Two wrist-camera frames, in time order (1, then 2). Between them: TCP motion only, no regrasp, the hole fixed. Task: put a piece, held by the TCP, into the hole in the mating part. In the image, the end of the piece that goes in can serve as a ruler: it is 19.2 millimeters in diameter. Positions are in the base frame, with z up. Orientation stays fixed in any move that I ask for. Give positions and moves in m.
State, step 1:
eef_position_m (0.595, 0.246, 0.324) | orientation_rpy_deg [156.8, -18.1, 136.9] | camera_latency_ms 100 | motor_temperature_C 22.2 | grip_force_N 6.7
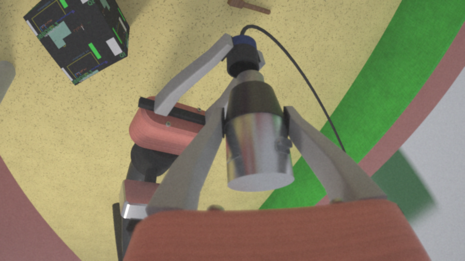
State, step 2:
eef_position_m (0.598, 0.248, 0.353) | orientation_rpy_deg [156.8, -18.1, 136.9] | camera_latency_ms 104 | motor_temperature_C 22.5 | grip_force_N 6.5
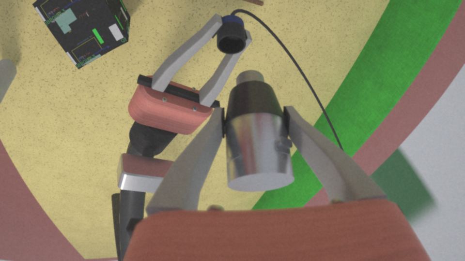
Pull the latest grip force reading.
6.5 N

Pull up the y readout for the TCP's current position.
0.248 m

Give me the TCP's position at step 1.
(0.595, 0.246, 0.324)

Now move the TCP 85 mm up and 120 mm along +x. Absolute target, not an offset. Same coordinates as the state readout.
(0.718, 0.248, 0.438)
